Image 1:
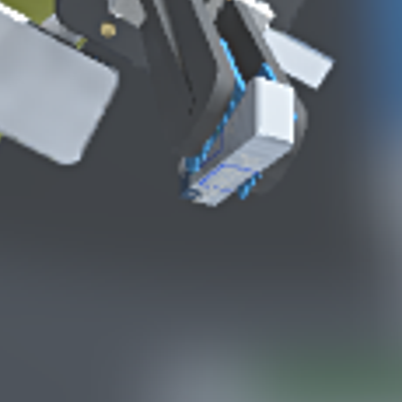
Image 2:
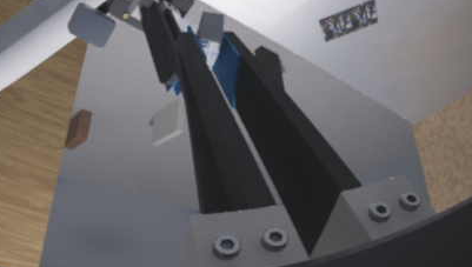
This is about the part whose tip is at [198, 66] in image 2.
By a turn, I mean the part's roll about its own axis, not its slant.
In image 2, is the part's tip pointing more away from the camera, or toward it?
away
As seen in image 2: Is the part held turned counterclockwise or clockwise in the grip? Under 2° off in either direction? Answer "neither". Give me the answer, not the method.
clockwise
